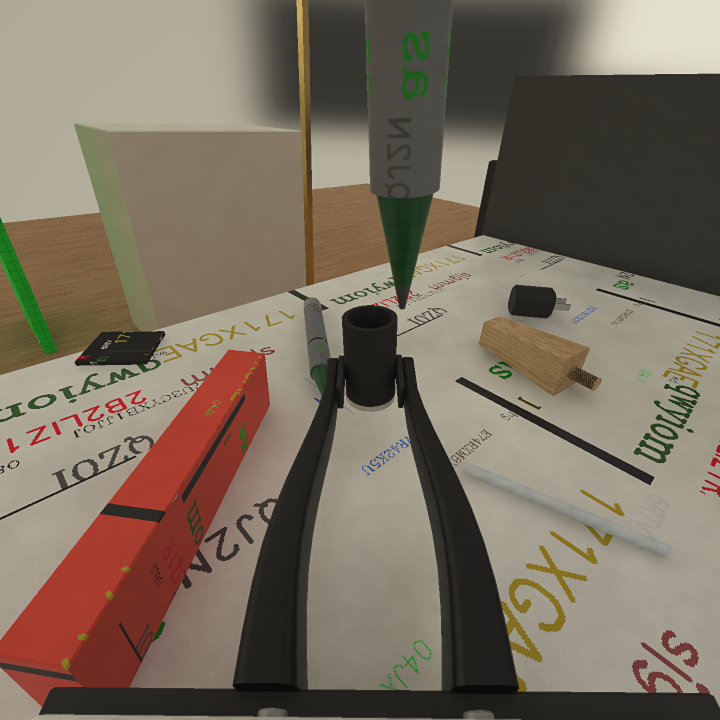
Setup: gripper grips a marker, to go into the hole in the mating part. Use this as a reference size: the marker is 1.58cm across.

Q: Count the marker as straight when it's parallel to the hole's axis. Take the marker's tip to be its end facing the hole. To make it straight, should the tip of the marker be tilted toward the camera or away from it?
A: The tip should be tilted 3° toward the camera.
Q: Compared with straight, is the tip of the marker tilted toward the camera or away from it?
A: The tip is tilted 3° away from the camera.
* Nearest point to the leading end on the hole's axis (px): (369, 269)
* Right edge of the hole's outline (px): (392, 317)
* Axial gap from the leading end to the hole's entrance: 18.2 mm
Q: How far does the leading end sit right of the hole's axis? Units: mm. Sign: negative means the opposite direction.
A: +10.2
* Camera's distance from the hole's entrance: 14.6 cm
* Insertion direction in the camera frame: [0.03, 0.83, 0.56]
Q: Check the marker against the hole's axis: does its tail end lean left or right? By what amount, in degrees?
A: 1 degree left
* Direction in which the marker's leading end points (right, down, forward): [0.05, 0.79, 0.61]
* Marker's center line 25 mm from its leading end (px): (404, 215)
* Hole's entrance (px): (369, 317)
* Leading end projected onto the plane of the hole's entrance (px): (400, 362)
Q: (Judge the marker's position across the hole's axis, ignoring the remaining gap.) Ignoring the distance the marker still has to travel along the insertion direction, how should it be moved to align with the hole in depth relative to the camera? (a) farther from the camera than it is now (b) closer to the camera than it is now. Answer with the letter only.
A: a
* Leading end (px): (402, 308)
